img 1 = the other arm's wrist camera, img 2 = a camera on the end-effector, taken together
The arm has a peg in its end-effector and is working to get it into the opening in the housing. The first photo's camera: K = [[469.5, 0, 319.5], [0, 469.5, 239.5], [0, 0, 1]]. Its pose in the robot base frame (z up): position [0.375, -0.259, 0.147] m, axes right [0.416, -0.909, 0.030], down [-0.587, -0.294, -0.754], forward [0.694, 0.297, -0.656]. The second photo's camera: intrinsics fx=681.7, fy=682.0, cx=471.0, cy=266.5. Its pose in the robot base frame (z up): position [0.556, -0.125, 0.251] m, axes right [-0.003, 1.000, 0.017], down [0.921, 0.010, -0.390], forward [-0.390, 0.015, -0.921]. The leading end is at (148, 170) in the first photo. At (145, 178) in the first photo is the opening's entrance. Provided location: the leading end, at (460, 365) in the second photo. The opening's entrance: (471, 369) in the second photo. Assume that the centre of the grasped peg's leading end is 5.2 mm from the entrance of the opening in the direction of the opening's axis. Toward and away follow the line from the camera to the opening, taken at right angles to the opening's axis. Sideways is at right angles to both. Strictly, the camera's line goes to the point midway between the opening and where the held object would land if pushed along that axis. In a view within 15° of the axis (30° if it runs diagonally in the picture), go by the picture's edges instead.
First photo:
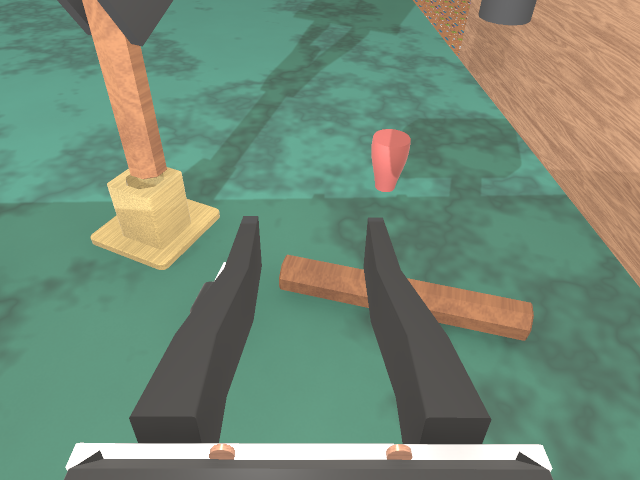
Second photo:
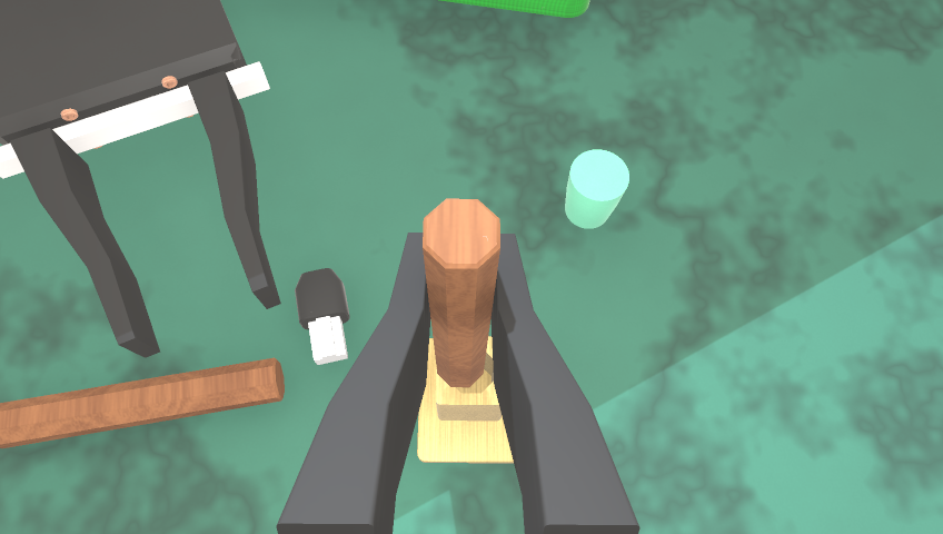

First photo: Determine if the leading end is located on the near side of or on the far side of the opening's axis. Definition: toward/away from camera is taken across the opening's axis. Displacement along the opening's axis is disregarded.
near side
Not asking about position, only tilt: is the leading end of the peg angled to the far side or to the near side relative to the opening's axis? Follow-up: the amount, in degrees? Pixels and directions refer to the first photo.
0 deg
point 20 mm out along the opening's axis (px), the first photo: (134, 136)
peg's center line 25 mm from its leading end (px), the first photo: (135, 115)
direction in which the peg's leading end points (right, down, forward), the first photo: [-0.03, 0.75, 0.66]
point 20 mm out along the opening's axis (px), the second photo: (472, 353)
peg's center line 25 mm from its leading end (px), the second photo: (460, 342)
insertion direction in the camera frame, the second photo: [-0.02, 0.39, 0.92]
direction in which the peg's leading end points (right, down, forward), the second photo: [-0.02, 0.39, 0.92]
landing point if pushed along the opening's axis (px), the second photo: (460, 369)
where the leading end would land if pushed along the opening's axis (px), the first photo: (151, 180)
